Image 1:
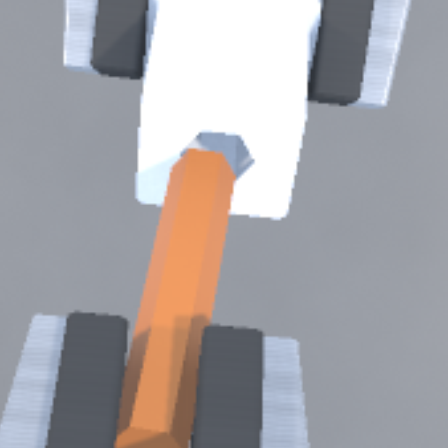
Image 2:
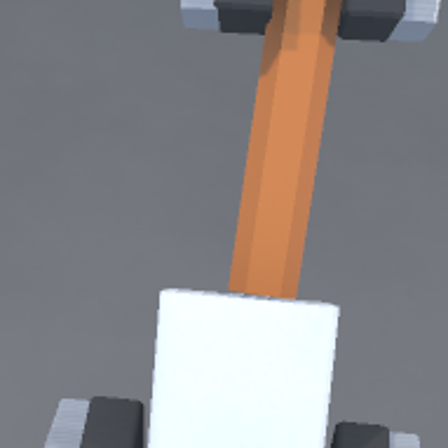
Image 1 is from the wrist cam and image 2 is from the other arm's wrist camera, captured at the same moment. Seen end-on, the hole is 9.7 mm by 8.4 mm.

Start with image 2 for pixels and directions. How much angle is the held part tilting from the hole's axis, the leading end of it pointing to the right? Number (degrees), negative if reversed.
-3

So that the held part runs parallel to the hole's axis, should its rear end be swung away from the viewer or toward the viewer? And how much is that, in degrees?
0°

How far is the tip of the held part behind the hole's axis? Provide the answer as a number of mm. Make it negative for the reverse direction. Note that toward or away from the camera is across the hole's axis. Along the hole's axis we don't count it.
+2.3

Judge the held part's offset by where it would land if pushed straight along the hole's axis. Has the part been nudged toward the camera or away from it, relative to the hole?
Away from it
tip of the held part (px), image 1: (203, 171)
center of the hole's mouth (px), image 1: (217, 157)
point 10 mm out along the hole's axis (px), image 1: (211, 212)
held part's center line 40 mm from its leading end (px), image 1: (154, 419)
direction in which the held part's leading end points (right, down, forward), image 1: [0.16, -0.74, 0.65]
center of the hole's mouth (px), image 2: (249, 297)
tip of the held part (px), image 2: (261, 294)
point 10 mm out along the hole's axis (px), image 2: (257, 212)
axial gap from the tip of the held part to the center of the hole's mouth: 0.4 mm
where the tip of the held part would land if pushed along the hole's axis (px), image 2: (261, 297)
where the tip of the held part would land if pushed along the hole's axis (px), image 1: (203, 169)
